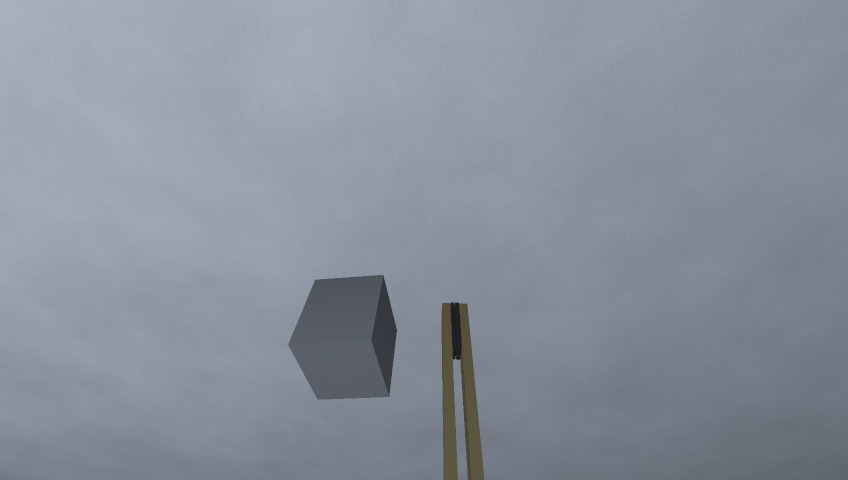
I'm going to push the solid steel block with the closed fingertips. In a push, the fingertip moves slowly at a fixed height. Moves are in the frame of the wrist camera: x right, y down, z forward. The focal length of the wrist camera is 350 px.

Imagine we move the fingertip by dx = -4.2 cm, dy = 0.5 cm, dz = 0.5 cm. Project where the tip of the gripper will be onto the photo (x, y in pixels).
(358, 317)

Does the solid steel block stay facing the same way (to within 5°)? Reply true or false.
false

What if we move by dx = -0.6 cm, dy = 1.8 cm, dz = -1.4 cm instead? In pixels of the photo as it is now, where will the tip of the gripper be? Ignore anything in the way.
(442, 361)

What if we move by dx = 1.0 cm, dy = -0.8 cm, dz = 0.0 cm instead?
(477, 291)
